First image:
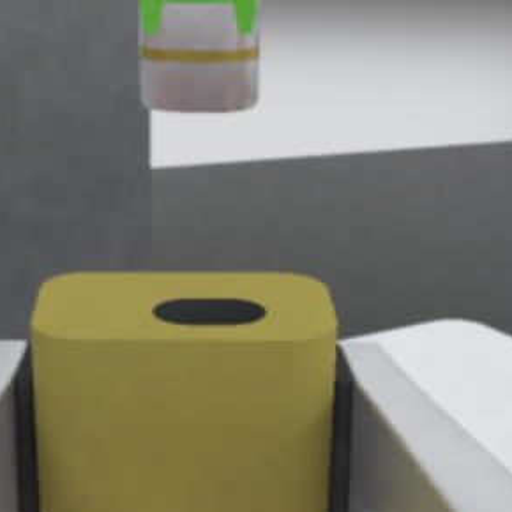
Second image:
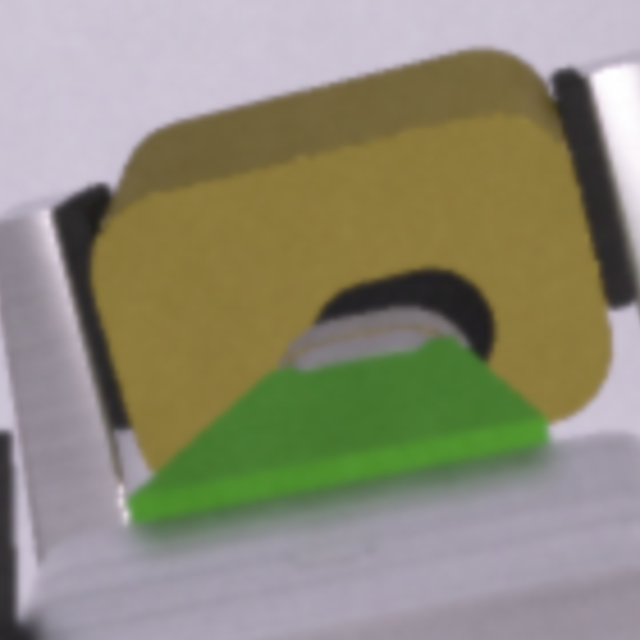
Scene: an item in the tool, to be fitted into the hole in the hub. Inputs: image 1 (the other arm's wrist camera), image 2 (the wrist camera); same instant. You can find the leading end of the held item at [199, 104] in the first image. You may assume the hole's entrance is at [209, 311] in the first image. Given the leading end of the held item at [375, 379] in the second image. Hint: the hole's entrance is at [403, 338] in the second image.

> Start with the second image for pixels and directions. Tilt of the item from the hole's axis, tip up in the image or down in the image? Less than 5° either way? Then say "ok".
ok

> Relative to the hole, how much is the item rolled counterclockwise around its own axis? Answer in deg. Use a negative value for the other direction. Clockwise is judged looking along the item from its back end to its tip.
-2.6

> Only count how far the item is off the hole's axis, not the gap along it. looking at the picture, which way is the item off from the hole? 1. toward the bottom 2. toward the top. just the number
2

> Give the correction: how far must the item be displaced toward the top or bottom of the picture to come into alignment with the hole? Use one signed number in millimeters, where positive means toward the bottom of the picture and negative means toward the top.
+2.6 mm
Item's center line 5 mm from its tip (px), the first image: [199, 56]
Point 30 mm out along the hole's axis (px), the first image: [211, 33]
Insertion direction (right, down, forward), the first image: [-0.02, 0.91, 0.42]
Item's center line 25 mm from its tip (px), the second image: [370, 489]
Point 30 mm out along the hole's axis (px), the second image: [405, 453]
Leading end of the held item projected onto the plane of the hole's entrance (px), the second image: [375, 301]
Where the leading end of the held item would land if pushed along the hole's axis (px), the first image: [198, 302]
